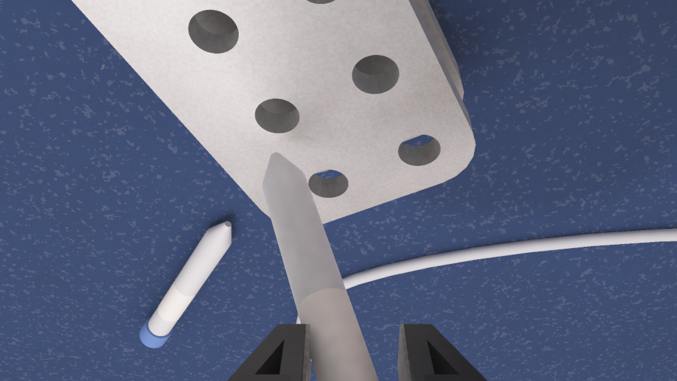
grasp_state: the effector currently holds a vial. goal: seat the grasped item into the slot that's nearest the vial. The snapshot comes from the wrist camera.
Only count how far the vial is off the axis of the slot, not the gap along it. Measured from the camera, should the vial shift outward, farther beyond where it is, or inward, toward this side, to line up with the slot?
Inward

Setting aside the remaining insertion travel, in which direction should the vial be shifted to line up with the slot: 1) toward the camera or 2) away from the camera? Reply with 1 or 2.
1

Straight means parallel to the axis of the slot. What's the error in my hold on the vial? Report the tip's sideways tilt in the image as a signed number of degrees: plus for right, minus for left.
-16°

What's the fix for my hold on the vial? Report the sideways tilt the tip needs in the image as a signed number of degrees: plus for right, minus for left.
16°
